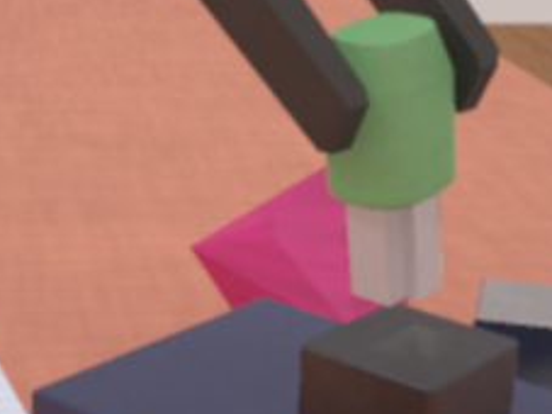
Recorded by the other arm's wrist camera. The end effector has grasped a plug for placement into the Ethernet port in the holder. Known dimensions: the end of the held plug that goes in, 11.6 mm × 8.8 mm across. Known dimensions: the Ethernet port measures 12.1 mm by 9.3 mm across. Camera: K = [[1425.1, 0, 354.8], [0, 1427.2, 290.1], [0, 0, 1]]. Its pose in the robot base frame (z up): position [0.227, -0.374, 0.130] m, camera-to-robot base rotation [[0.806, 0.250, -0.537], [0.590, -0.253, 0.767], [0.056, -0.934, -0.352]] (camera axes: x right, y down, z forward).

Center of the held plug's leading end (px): (397, 285)
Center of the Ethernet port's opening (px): (411, 342)
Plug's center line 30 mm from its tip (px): (386, 76)
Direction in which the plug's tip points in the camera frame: [0.06, 0.88, 0.46]
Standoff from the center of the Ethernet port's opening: 9.8 mm
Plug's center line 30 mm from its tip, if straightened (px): (413, 68)
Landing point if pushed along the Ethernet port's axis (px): (393, 351)

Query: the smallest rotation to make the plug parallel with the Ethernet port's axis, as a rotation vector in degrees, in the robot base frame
[-10, 1, 0]

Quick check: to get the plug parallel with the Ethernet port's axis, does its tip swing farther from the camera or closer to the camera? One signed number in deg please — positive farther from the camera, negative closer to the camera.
-7

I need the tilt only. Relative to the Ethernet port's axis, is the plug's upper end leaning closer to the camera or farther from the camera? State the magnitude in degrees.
Closer, 7°

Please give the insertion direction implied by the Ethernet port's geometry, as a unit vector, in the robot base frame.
[0.00, 0.00, -1.00]

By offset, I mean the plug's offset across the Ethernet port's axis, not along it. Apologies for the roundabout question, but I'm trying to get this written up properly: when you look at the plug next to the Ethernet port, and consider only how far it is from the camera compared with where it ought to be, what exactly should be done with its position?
Move it farther from the camera

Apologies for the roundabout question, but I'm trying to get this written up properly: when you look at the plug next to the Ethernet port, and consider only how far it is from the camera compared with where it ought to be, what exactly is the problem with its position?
It's too close to the camera

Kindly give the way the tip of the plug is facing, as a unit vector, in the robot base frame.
[0.02, 0.17, -0.99]

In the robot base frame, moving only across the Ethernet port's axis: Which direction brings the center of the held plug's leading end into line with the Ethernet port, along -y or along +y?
+y
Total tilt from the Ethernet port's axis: 10°
